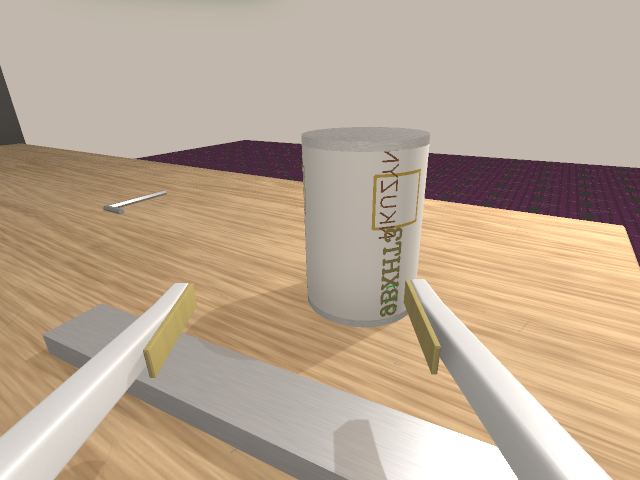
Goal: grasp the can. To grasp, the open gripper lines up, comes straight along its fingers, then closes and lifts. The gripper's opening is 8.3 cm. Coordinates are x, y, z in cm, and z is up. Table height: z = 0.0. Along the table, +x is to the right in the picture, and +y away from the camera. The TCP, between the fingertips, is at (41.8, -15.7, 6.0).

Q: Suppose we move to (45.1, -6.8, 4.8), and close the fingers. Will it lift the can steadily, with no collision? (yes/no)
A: yes

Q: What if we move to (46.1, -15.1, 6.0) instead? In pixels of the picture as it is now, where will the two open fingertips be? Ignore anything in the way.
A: (305, 285) and (507, 281)

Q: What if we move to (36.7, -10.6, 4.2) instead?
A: (137, 274) and (288, 271)

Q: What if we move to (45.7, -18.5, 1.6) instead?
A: (296, 435) and (521, 432)

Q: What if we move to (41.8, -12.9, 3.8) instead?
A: (220, 302) and (388, 299)

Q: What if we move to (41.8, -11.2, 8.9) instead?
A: (215, 193) and (388, 190)

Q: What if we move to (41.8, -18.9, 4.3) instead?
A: (171, 388) and (422, 385)

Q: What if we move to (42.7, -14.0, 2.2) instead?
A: (237, 343) and (410, 340)
